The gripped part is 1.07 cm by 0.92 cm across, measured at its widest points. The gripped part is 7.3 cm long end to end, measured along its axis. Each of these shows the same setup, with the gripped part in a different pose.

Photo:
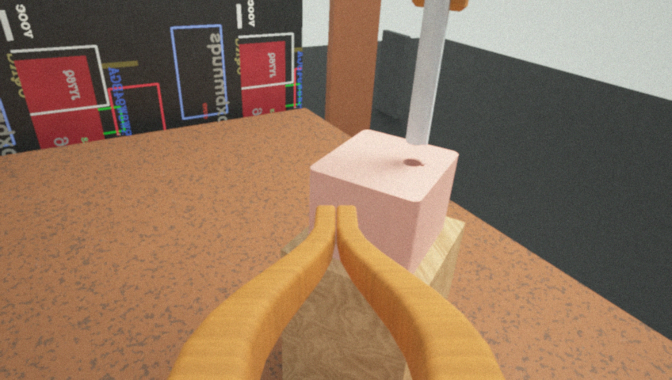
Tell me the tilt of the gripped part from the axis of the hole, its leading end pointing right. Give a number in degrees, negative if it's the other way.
0.0
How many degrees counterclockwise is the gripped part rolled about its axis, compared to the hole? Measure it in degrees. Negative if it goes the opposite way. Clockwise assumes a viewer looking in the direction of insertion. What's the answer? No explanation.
0.0
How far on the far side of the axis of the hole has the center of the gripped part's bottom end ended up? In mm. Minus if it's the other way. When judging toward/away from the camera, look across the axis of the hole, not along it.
0.0
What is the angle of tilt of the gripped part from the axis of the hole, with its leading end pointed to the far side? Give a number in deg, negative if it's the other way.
0.0

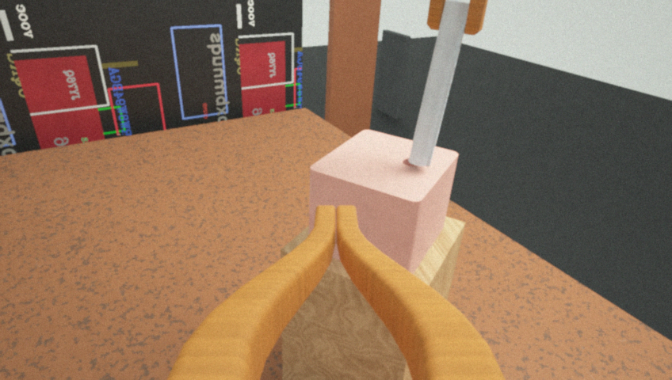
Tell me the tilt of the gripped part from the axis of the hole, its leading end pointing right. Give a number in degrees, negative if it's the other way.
-4.6
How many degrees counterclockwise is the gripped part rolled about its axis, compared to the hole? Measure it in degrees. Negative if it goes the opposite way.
4.8
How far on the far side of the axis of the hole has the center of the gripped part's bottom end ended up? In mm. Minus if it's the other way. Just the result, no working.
-7.9
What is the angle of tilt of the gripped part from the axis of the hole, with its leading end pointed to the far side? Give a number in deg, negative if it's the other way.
-9.5

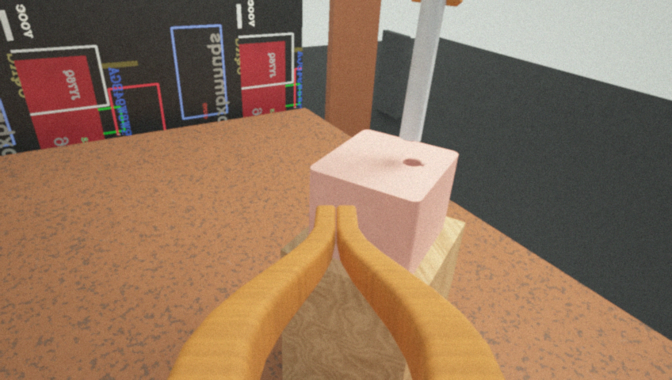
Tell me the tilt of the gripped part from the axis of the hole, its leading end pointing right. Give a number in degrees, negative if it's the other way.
-1.5
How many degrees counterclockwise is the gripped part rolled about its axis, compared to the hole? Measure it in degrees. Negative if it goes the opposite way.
-15.5
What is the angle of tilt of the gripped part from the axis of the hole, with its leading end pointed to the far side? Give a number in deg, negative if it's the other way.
-4.2

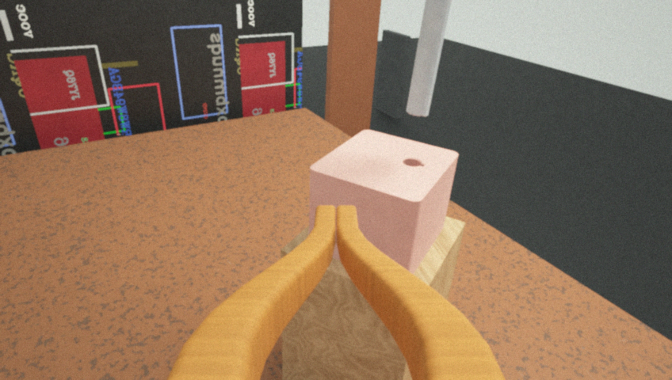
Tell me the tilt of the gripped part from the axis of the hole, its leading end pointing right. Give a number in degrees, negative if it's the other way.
-2.3
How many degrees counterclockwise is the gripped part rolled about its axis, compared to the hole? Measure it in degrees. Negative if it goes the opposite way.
-13.9
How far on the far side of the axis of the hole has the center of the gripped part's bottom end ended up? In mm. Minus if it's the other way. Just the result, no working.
-1.4
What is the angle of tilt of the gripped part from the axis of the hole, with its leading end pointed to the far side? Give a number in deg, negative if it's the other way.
1.1

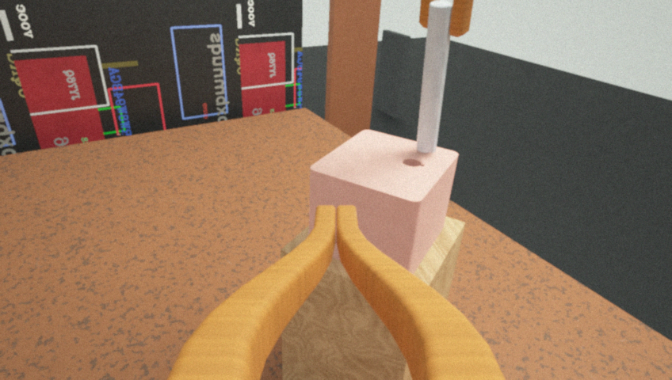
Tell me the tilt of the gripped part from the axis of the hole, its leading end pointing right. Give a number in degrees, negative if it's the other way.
2.7
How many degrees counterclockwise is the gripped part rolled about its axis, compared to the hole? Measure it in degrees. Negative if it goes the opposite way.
-17.2
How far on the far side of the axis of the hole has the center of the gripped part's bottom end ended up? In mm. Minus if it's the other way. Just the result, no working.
14.4
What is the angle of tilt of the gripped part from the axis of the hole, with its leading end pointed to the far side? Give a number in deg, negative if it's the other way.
9.6

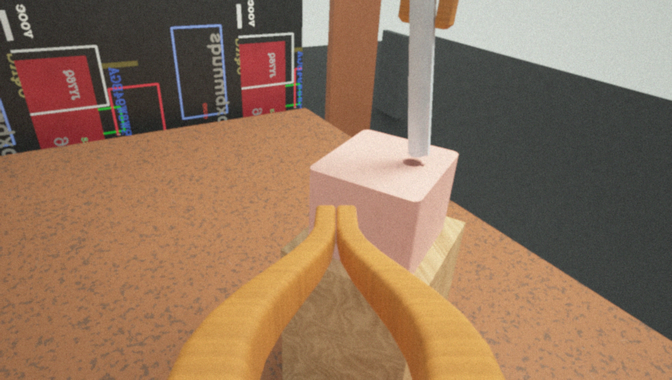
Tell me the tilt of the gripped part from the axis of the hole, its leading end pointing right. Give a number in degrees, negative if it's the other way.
6.2
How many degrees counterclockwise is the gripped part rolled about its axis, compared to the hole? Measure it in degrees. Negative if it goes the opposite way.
-2.3
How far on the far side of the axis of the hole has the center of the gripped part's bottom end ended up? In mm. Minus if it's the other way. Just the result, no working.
-0.4
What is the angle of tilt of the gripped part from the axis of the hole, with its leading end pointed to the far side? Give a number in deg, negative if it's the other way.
6.7
